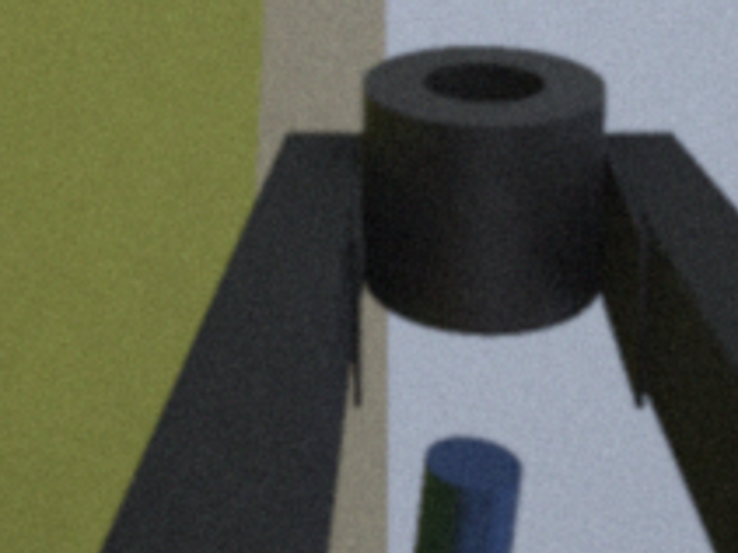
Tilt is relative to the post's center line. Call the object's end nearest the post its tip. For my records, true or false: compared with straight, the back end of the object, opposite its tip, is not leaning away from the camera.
True
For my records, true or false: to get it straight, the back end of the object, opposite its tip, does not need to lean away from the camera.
False
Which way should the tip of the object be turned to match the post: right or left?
Left
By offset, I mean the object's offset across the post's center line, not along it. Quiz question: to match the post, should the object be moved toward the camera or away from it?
Away from it
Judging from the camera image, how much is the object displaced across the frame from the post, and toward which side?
1.6 mm toward the left
